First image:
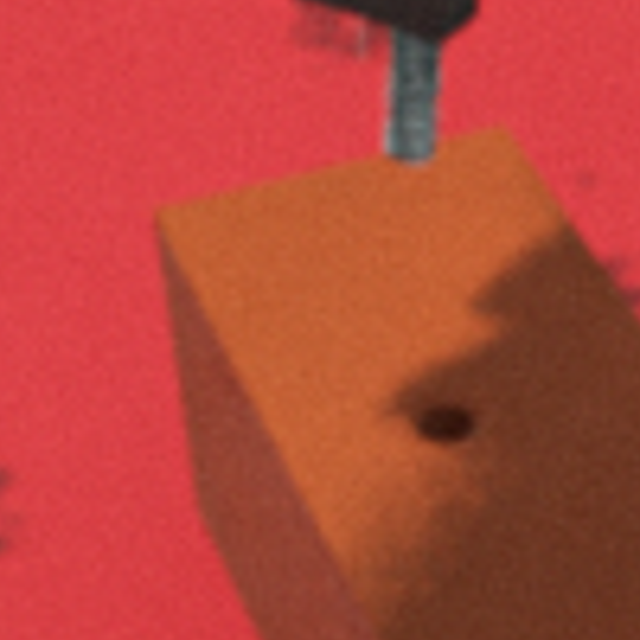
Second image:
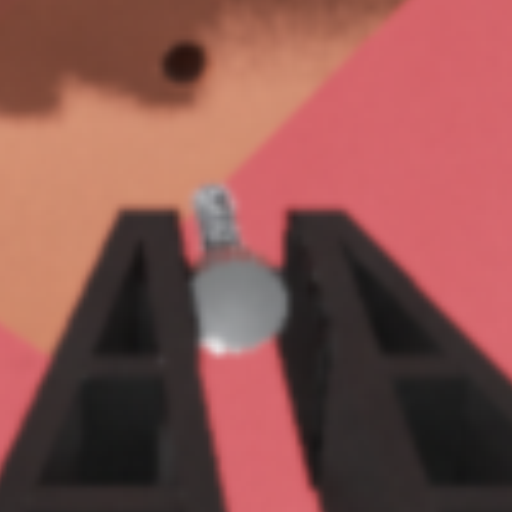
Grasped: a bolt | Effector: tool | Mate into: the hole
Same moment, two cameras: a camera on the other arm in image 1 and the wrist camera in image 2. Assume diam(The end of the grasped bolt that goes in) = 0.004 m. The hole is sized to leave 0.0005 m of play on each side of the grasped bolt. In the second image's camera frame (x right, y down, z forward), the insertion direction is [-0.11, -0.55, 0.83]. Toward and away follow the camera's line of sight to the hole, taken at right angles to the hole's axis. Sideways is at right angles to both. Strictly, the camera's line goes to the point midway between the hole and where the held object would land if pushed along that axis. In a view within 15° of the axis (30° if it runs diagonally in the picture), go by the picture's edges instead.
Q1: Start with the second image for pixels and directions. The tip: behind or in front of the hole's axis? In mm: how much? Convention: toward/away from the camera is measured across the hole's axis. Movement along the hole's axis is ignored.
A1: 1.7 mm behind
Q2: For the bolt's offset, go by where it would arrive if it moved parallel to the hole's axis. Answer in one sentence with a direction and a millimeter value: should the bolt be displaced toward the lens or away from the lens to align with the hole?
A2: It should be displaced 1.7 mm toward the lens.
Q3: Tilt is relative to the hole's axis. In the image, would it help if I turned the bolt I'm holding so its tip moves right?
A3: No
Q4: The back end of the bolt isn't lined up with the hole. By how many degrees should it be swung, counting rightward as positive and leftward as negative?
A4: +4.1°
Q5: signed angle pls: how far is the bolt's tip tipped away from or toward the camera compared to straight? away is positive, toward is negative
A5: +6.3°
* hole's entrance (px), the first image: (446, 419)
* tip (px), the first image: (409, 152)
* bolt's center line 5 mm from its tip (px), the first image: (413, 93)
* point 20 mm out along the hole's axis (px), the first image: (431, 211)
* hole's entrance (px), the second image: (185, 66)
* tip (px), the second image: (212, 200)
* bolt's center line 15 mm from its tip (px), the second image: (227, 274)
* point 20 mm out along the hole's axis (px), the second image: (223, 158)
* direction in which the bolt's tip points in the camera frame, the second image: [0.00, -0.49, 0.87]
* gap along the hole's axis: 23.6 mm
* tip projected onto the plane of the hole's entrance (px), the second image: (168, 87)
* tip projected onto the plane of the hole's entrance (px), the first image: (428, 398)
